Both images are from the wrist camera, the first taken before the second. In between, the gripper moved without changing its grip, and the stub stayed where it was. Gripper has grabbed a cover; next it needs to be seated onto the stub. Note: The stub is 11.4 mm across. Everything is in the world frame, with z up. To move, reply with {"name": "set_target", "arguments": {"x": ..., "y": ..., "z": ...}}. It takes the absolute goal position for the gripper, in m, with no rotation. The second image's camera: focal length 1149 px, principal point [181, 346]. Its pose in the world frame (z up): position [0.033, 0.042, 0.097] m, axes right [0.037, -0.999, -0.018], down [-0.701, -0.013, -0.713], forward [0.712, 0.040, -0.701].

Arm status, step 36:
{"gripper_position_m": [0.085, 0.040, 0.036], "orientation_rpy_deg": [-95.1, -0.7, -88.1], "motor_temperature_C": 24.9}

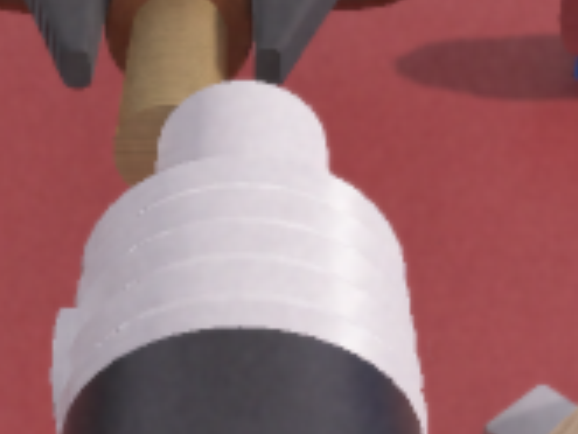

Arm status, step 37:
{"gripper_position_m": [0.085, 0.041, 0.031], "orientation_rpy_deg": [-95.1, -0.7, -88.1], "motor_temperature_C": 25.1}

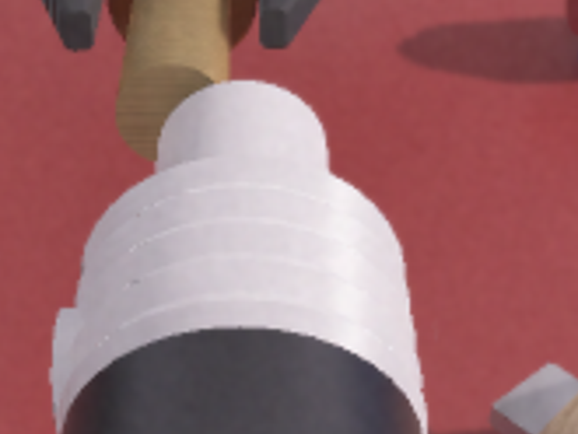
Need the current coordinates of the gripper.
[0.085, 0.041, 0.031]

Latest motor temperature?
25.1 C
